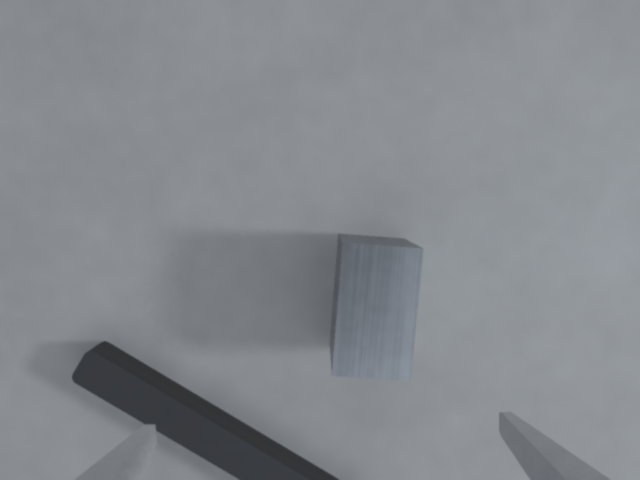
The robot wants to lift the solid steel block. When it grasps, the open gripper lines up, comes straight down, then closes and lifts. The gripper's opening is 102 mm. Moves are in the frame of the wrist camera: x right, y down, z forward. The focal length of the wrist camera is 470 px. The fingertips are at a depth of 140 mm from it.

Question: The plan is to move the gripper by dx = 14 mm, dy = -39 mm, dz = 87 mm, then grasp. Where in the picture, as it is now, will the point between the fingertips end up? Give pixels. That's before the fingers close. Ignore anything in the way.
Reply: (353, 275)

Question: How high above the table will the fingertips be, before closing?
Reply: 20 mm

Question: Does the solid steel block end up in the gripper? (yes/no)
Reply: yes

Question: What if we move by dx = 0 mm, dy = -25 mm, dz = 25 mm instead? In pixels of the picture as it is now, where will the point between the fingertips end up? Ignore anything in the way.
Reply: (327, 327)
